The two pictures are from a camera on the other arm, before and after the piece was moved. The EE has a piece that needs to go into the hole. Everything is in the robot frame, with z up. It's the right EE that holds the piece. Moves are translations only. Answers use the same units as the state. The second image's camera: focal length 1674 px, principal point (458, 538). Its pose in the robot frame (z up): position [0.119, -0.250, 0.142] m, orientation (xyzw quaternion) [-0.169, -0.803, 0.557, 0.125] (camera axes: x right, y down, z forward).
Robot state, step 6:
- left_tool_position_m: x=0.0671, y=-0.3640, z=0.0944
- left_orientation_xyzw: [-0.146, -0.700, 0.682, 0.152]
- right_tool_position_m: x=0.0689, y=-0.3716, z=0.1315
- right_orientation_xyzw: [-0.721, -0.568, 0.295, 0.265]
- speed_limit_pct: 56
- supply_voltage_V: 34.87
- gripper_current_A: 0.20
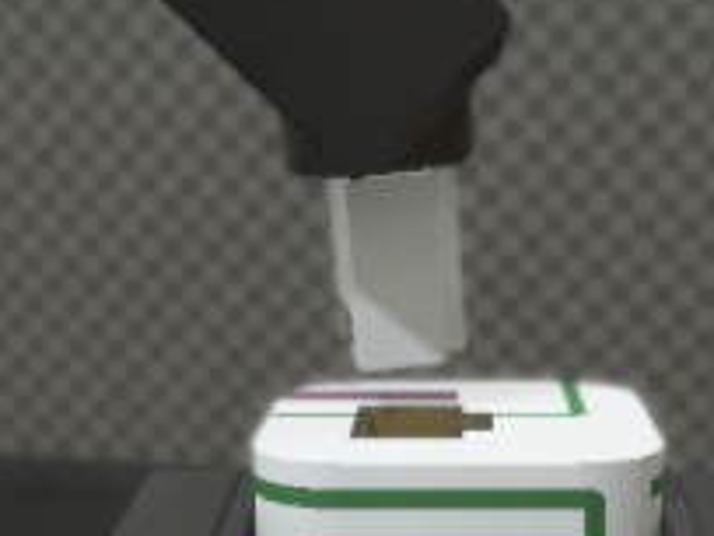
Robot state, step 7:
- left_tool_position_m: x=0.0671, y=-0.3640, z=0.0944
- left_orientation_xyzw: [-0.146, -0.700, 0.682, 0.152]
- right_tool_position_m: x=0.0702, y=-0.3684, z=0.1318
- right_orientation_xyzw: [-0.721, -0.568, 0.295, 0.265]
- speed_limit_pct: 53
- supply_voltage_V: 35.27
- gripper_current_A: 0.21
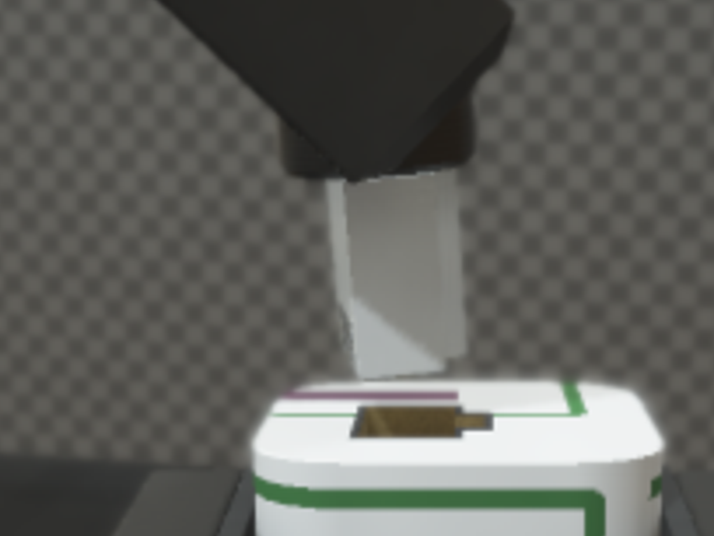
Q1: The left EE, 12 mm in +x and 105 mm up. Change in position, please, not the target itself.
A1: x=0.0120, y=0.0000, z=0.1050
